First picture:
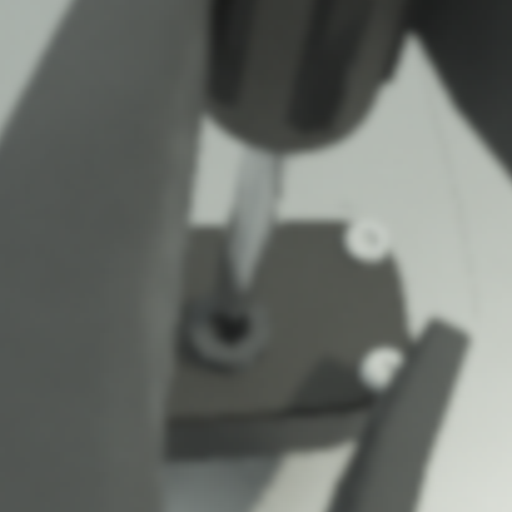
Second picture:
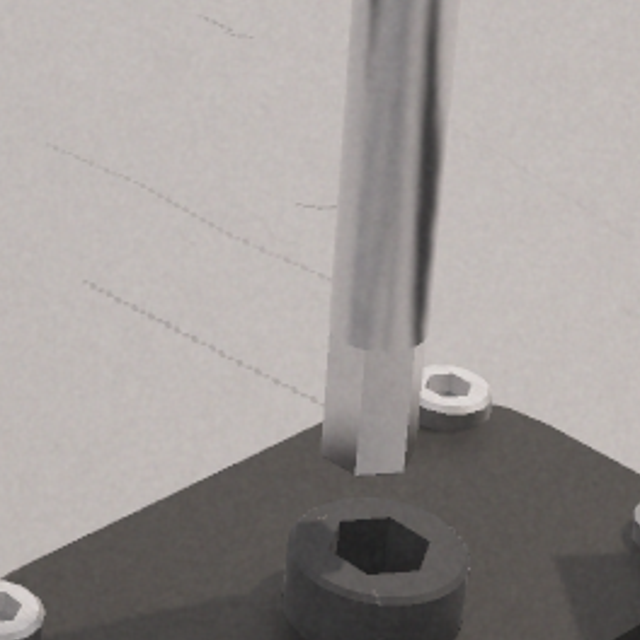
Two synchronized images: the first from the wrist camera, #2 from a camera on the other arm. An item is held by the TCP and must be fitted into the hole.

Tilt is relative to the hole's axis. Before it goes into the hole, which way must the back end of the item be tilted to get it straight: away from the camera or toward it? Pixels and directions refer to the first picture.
The back end must be tilted 2° toward the camera.

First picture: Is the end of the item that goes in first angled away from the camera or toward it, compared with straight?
toward

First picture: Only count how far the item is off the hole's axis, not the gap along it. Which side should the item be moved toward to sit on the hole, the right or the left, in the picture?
right

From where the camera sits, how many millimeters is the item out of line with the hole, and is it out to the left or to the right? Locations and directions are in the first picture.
0.7 mm, to the left

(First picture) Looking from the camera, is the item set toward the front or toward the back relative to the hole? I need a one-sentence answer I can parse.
It is set toward the back.

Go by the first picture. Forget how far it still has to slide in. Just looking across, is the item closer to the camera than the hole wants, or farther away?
farther away
